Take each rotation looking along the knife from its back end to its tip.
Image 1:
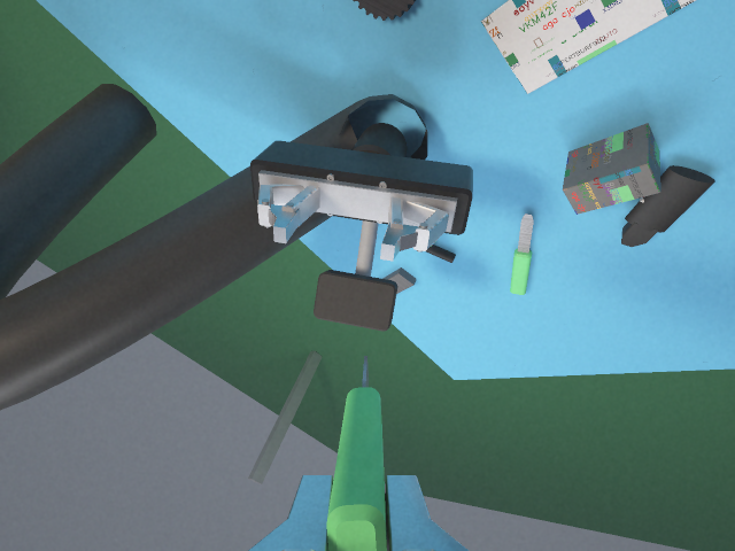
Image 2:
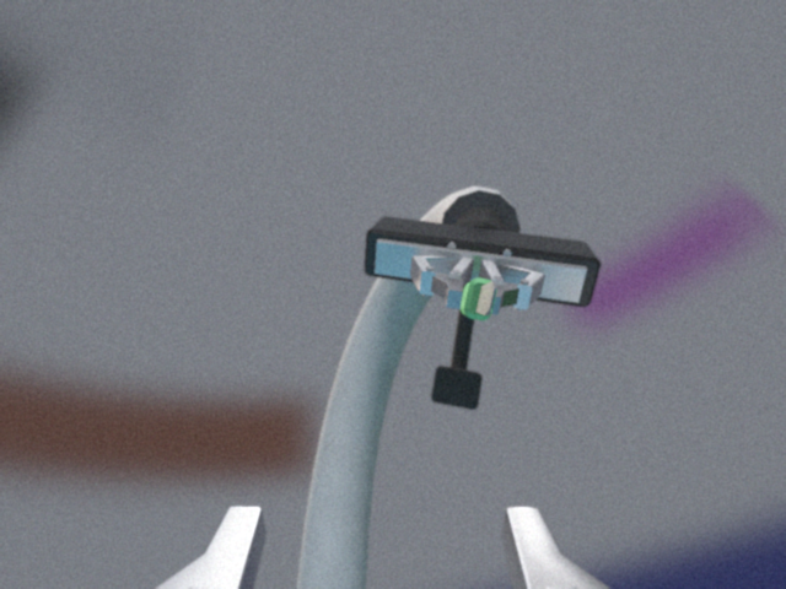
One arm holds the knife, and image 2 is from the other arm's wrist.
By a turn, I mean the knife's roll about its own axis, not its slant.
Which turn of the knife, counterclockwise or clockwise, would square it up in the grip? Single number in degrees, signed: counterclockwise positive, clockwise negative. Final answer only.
-4
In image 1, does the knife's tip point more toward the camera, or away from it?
away
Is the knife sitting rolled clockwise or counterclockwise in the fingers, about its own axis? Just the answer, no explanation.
counterclockwise
